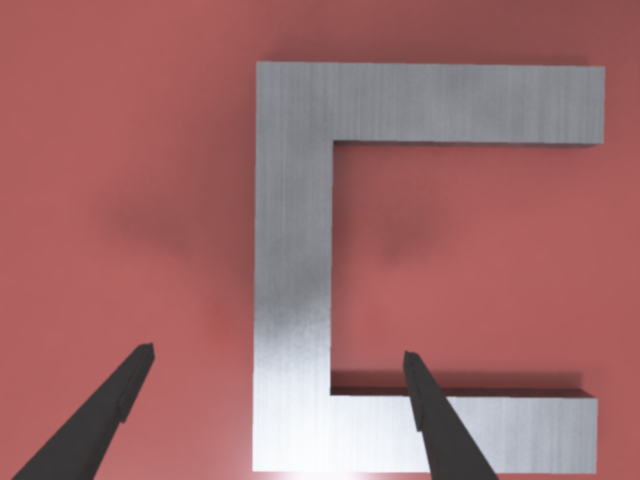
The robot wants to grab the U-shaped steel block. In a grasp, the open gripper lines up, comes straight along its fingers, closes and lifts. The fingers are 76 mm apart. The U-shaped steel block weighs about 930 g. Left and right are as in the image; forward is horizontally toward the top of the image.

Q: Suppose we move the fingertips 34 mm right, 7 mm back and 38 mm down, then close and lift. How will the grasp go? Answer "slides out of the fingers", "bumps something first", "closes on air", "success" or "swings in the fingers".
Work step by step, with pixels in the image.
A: Open fingertips: [277, 343] and [475, 349]
Their height above the table: 8 mm
Way in: a finger hits the U-shaped steel block at [274, 357].
Answer: bumps something first

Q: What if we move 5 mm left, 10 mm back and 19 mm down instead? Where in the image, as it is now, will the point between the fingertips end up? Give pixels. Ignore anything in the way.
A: [267, 369]

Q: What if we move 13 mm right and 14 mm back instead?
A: [322, 398]

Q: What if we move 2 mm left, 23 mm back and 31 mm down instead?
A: [280, 394]

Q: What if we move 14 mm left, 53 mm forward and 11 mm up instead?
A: [224, 176]

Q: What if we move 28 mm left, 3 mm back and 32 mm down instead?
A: [209, 342]

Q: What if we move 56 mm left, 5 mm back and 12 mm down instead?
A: [112, 359]
